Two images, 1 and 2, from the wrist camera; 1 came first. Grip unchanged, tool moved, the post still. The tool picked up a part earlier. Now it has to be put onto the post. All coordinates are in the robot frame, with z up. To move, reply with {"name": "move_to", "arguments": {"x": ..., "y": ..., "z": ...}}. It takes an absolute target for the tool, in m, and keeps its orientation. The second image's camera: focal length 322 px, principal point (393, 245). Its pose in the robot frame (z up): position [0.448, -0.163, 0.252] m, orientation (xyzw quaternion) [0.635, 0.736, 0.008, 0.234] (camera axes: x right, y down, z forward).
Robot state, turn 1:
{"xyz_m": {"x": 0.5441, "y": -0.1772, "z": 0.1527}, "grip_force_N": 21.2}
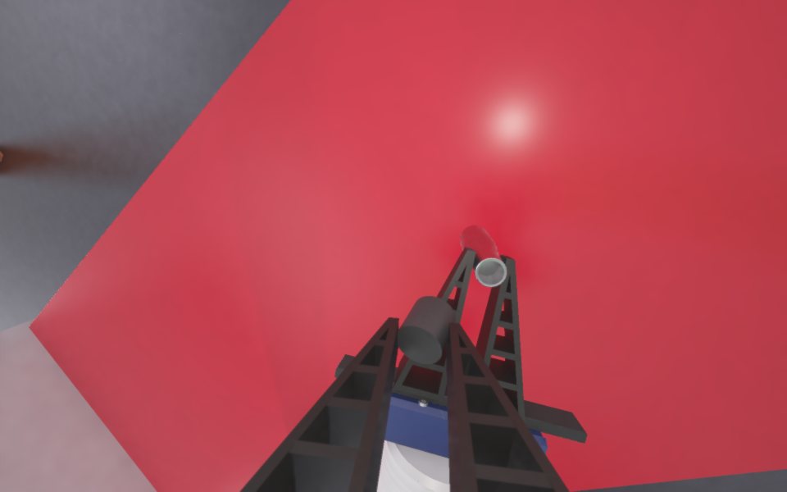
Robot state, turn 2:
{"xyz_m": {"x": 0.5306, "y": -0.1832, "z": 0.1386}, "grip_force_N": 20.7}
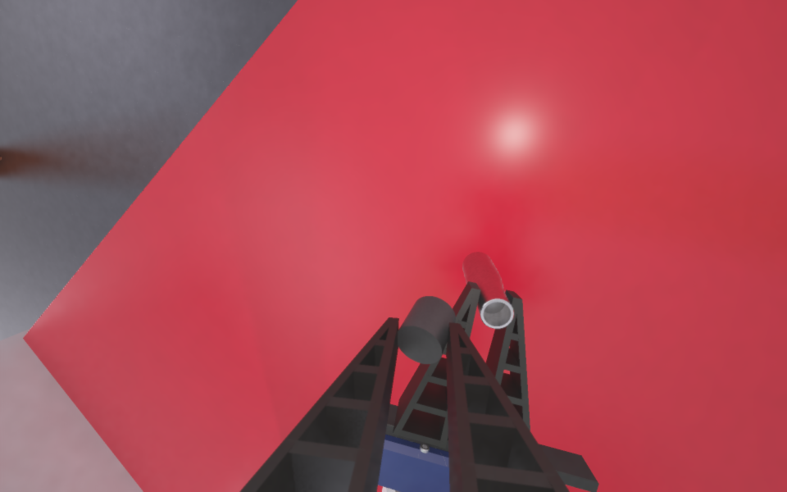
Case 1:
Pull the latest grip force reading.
20.7 N
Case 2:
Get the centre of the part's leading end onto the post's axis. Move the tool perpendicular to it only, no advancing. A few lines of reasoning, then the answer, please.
Now at {"x": 0.5306, "y": -0.1832, "z": 0.1386}
Move by {"x": -0.0015, "y": 0.0278, "z": -0.0062}
x: 0.5306 - 0.0015 = 0.5291
y: -0.1832 + 0.0278 = -0.1554
z: 0.1386 - 0.0062 = 0.1324
So: {"name": "move_to", "arguments": {"x": 0.5291, "y": -0.1554, "z": 0.1324}}
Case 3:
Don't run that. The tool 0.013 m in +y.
{"name": "move_to", "arguments": {"x": 0.5306, "y": -0.1702, "z": 0.1386}}
